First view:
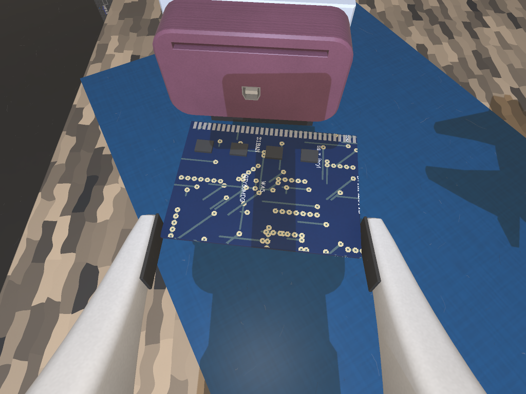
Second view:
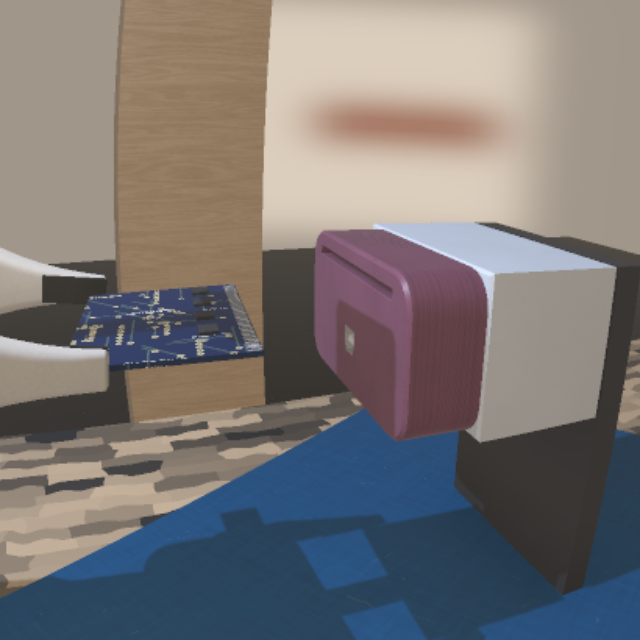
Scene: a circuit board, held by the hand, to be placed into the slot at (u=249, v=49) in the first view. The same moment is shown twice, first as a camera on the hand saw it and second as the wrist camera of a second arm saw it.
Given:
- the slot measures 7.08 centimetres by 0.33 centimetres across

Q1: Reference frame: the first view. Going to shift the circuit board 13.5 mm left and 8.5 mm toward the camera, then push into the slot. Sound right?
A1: Not yet. Swing the circuit board's tail end 2.3° right and 2.3° toward the camera, pivoting on its leading end. Then make that move, and push it straight in.
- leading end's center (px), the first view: [273, 129]
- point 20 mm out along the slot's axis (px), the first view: [245, 80]
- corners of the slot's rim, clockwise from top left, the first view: [171, 42], [328, 50], [327, 57], [172, 49]
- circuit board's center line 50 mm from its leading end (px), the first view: [260, 243]
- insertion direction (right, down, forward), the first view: [0.06, -0.87, 0.49]
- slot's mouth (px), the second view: [351, 268]
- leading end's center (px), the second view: [246, 313]
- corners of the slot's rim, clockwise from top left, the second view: [321, 244], [392, 289], [391, 300], [321, 252]
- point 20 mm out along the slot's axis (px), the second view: [292, 271]
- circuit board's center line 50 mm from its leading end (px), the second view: [82, 328]
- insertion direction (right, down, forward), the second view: [0.89, -0.05, 0.45]
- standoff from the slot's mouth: 37.5 mm
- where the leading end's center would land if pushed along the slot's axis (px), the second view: [363, 305]
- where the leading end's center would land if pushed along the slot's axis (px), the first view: [277, 69]
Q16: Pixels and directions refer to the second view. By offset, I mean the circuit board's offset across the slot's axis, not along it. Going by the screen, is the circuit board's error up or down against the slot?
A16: The error is down on the screen.
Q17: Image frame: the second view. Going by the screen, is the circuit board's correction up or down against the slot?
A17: The correction is up on the screen.
